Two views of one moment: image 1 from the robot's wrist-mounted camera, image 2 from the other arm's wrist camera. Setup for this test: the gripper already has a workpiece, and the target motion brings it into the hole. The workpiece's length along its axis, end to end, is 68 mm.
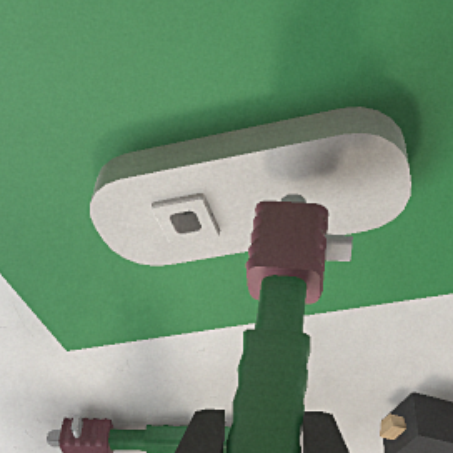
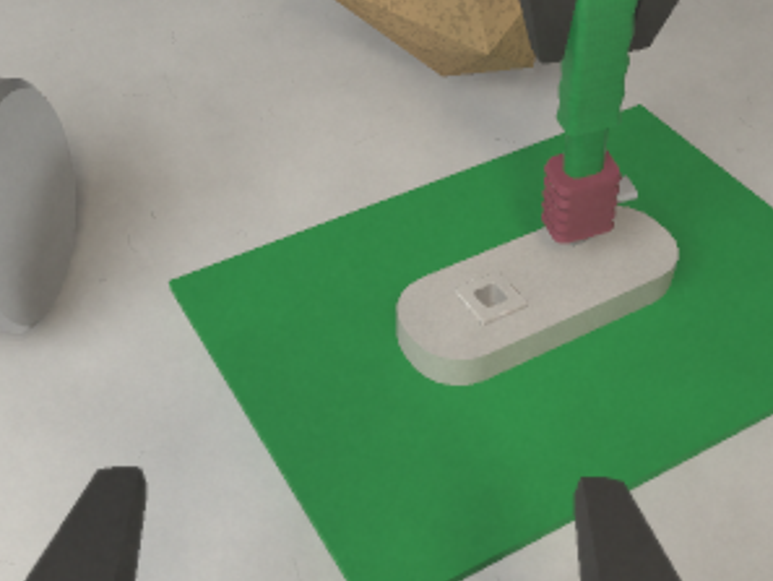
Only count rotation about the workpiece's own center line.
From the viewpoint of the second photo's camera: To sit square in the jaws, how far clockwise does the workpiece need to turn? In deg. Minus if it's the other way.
2.7
